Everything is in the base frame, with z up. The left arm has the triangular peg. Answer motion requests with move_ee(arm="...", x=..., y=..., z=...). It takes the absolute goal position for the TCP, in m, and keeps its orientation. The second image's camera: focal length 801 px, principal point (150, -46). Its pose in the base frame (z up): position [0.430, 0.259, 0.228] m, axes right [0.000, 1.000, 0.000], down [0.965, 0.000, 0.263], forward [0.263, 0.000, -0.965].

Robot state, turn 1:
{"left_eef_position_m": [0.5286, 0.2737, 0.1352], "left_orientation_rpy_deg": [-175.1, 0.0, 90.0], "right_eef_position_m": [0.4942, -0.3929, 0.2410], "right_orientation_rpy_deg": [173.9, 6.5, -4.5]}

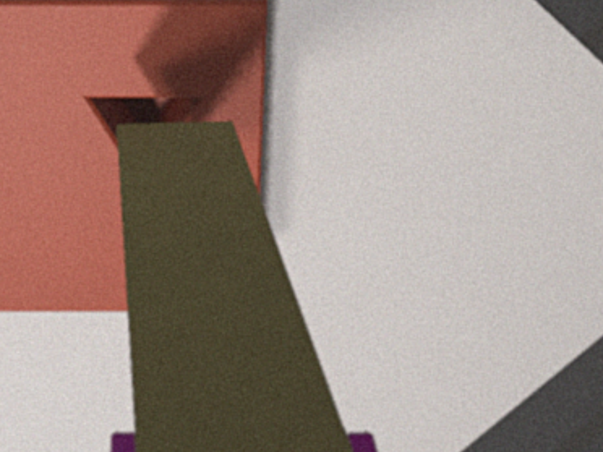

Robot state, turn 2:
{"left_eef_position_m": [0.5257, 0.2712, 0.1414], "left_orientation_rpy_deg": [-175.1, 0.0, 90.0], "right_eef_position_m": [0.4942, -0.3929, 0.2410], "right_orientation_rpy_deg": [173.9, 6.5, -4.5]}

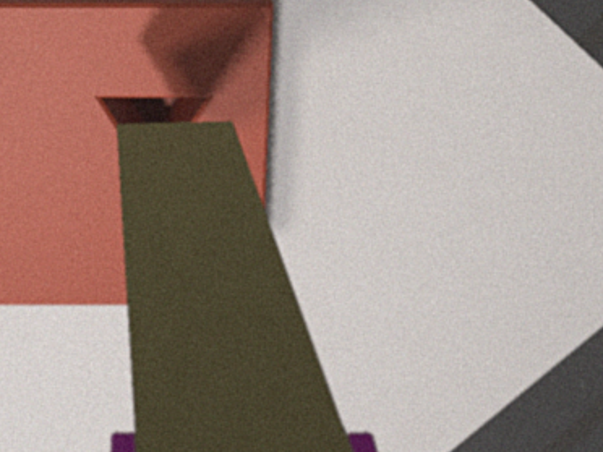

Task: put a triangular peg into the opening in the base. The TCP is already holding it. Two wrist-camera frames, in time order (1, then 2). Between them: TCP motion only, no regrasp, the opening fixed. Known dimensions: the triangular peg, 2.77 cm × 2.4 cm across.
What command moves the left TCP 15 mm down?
move_ee(arm="left", x=0.5257, y=0.2712, z=0.1264)
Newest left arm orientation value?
[-175.1, 0.0, 90.0]
